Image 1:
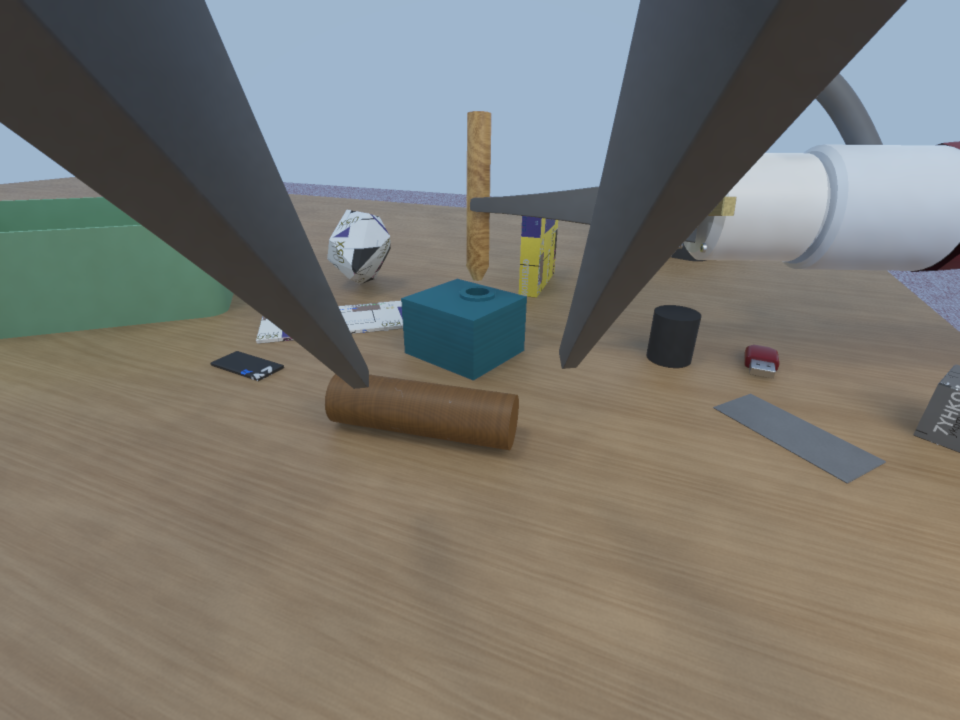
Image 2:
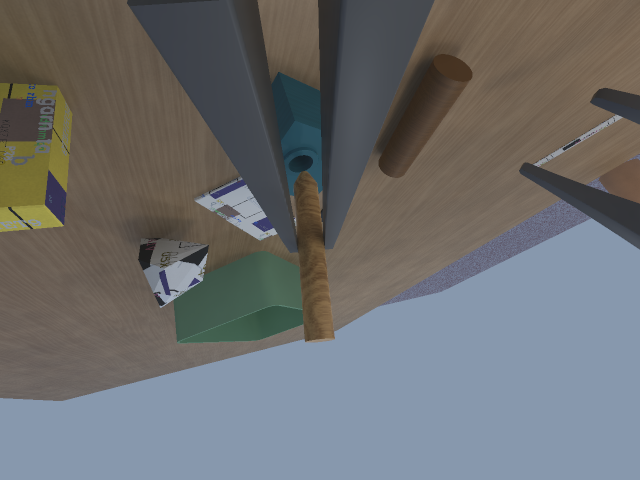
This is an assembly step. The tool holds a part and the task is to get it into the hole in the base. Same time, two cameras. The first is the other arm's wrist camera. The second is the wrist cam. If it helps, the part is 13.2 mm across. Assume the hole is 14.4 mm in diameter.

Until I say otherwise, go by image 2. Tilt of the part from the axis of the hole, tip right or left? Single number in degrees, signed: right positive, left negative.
+10

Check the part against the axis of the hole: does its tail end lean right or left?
left
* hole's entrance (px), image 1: (477,291)
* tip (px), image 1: (477,280)
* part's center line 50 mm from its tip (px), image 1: (478,190)
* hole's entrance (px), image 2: (300,164)
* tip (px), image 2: (304,173)
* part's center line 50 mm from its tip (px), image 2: (312,257)
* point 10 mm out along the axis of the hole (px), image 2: (305,178)
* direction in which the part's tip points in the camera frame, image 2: [-0.10, -0.91, 0.40]
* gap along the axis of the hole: 7 mm
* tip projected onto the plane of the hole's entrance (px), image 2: (301,164)
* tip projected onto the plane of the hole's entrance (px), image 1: (477,291)
